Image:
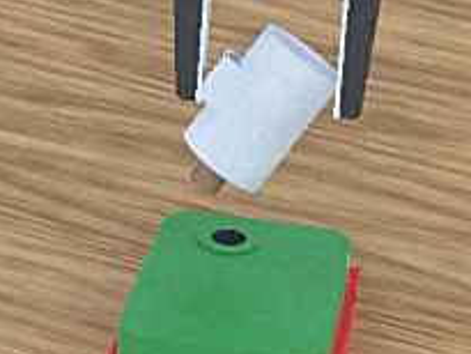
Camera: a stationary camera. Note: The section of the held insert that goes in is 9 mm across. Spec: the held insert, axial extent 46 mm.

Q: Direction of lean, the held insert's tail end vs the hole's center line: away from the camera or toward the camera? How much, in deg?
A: Away, 8 degrees
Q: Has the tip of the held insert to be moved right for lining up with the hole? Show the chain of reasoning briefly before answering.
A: Tip at (201, 185), hole at (228, 237)
Gap along the axis ≈ 15.3 mm
Pushed straight in, it lands at (198, 236)
Its miss has a component of 30.1 px left
Scale that way ≈ 3.64 px/mm
Offset = 30.1 / 3.64 = 8.3 mm
So: Yes
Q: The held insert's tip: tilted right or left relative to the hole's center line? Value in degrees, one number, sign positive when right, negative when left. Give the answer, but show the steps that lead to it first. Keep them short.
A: Tip at (201, 185)
30 mm back along its center line: (268, 100)
If it were straight, that would be at (207, 83)
The difference has a component of 61.8 px right
At about 3.72 px/mm, that's 61.8 / 3.72 = 16.6 mm
Its tail end leans asin(16.6 / 30) = 34° that way, so its tip points left
So: -34
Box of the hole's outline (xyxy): [210, 229, 246, 245]
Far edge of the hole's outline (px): (229, 229)
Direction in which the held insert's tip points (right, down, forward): [-0.60, 0.78, 0.17]
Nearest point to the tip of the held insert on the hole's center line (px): (232, 186)
